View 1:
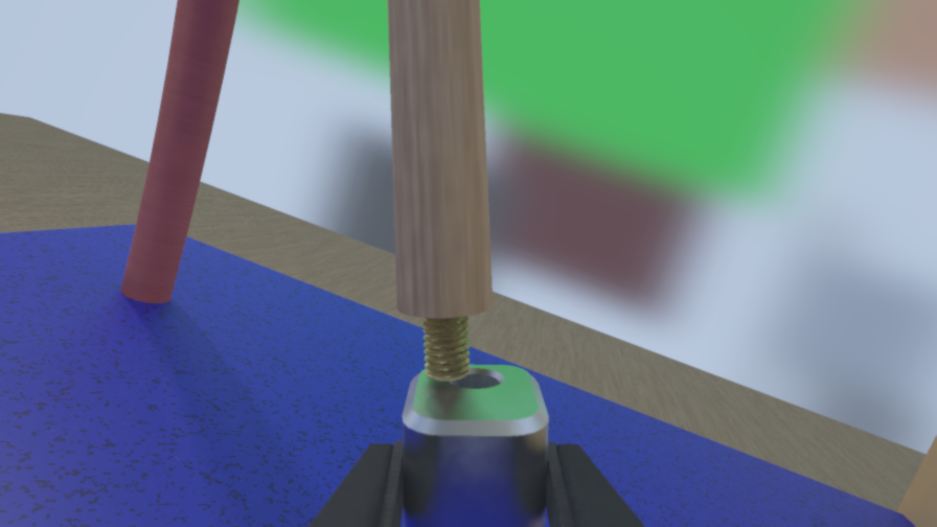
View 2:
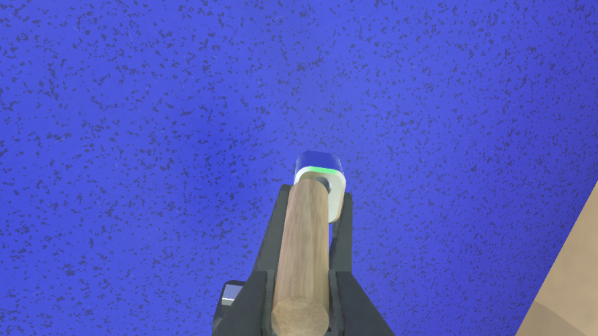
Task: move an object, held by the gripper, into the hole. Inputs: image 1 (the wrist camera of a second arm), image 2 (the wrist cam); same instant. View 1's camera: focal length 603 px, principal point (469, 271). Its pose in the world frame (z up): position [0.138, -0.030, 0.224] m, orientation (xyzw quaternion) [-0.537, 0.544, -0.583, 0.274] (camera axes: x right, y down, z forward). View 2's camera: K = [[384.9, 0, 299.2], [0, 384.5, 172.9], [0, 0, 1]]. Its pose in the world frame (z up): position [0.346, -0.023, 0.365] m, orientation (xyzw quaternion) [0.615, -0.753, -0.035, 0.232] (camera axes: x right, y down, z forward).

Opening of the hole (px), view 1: (475, 378)
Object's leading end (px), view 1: (447, 373)
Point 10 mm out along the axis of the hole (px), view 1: (475, 334)
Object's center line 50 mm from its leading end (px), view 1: (438, 138)
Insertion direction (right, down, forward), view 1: [-0.01, 0.98, 0.19]
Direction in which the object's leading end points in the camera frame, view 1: [0.03, 0.98, 0.18]
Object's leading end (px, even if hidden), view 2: (309, 187)
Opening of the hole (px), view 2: (320, 187)
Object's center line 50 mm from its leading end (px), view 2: (306, 227)
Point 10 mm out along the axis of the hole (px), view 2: (321, 193)
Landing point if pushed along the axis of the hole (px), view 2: (309, 186)
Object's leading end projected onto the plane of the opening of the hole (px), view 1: (447, 379)

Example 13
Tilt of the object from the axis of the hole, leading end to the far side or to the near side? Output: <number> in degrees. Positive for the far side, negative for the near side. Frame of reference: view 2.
0.9

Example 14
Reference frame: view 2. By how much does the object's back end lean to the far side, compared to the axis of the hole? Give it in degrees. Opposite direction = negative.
-0.9

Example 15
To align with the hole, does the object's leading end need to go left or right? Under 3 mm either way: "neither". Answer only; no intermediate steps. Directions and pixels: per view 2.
Right

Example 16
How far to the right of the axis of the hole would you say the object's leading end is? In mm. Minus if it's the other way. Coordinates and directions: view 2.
-6.1

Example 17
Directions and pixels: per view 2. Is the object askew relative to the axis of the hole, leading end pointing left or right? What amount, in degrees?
Right, 1.9 degrees

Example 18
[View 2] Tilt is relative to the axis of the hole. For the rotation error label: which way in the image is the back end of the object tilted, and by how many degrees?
Left, 1.9°
